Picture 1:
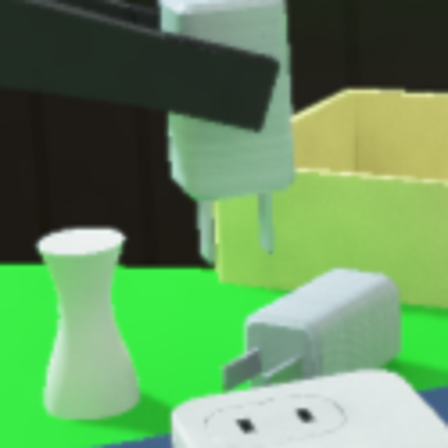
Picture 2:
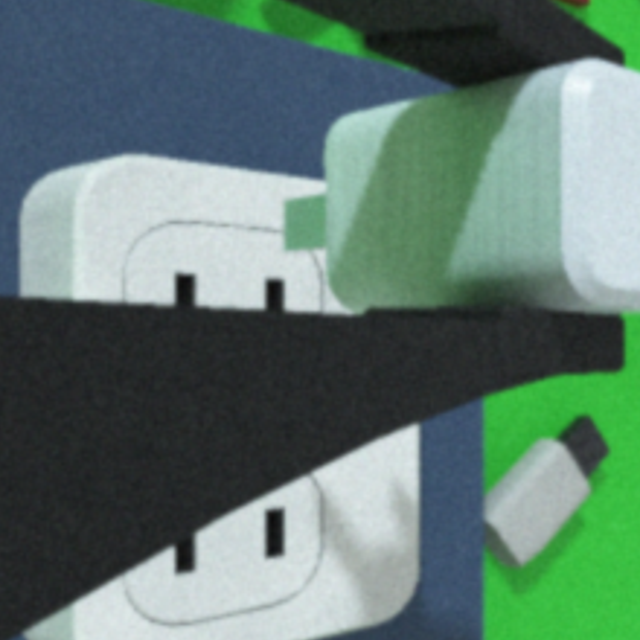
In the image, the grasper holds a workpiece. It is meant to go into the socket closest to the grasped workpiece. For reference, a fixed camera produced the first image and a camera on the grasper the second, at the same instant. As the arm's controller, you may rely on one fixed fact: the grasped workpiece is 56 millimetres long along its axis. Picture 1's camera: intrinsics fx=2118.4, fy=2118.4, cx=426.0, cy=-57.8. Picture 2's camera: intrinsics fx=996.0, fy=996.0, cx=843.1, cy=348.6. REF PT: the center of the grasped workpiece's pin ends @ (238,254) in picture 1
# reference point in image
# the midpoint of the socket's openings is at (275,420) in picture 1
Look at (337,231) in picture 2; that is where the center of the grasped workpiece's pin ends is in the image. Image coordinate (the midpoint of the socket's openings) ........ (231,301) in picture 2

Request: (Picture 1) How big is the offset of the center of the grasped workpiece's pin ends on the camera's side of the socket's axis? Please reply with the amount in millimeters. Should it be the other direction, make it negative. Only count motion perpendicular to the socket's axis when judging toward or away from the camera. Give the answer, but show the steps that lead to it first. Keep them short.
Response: Picture 1: tip at (238,254), socket at (275,420)
Picture 2: tip at (337,231), socket at (231,301)
Let g be the gap along the axis, d the offset away from picture 1's camera, and s the offset to the right in picture 1
s ≈ -5.7 mm
In picture 1 it looks 34.3 mm out along the axis: 0.93 g + 0.38 d = 34.3
In picture 2 it looks -8.3 mm across the axis (down is positive): -0.95 d + 0.32 s = -8.3
Solving: g = 34.1 mm, d = 6.8 mm
So: -6.8
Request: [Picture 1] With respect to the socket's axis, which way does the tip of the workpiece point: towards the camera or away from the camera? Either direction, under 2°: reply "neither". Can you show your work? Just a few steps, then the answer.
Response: If it were straight, the workpiece would be seen about 72° from end-on
It's seen about 73° from end-on
Its tail end leans 73 - 72 = 1° away from the camera, so its tip points towards the camera
So: neither
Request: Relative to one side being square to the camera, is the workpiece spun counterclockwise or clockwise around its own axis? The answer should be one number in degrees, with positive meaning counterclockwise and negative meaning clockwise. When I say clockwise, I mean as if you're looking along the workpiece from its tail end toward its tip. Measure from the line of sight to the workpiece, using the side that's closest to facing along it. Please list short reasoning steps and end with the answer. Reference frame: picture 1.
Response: Across its tip, its midline runs from (204,259) to (271,249)
Square to the camera, that would run from (204,257) to (272,252)
So it's rolled about 13° counterclockwise
So: +13
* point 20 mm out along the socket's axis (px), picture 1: (270,328)
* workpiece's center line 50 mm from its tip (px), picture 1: (223,19)
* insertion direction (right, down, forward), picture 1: [0.04, 0.98, 0.17]
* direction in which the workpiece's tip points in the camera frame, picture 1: [0.05, 0.99, 0.16]
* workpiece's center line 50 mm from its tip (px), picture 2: (620,196)
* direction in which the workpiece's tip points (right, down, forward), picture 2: [-0.85, 0.01, 0.53]
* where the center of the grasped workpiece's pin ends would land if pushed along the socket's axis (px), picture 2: (203,246)
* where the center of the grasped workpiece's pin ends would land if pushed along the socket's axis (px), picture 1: (247,410)
